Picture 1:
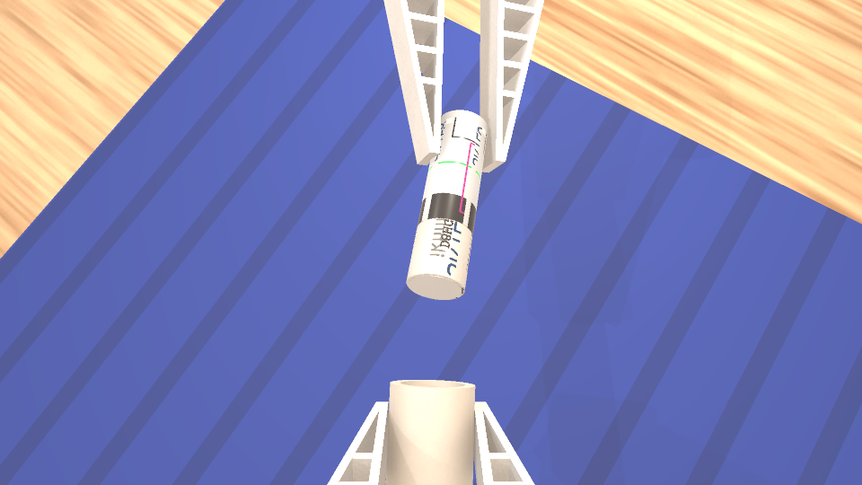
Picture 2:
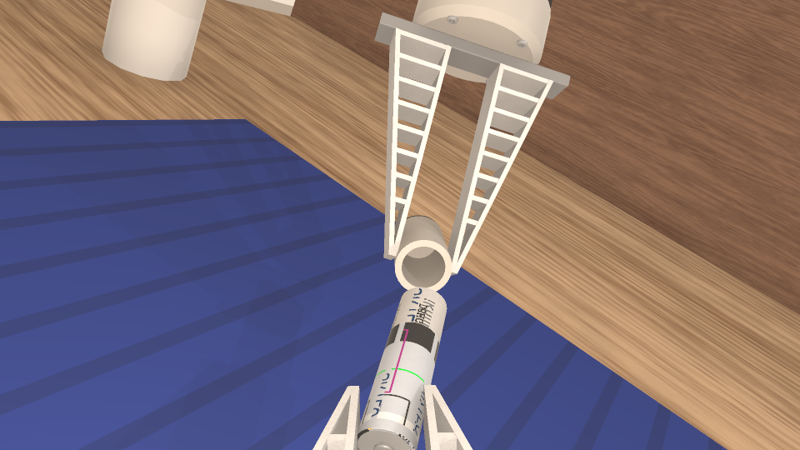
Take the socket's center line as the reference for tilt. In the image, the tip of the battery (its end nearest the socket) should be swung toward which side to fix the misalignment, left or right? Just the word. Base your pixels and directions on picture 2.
left
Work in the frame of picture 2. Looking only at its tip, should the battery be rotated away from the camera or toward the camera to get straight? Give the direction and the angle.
Away from the camera, 16°
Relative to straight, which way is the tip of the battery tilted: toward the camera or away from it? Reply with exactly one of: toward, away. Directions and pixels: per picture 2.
toward
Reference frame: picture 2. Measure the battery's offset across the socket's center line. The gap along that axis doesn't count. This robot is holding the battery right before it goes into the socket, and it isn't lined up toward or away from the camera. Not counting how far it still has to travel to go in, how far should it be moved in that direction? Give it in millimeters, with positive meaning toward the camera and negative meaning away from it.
+5.2 mm
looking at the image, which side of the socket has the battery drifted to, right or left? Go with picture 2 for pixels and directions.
left
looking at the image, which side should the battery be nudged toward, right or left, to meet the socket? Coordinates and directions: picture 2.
right
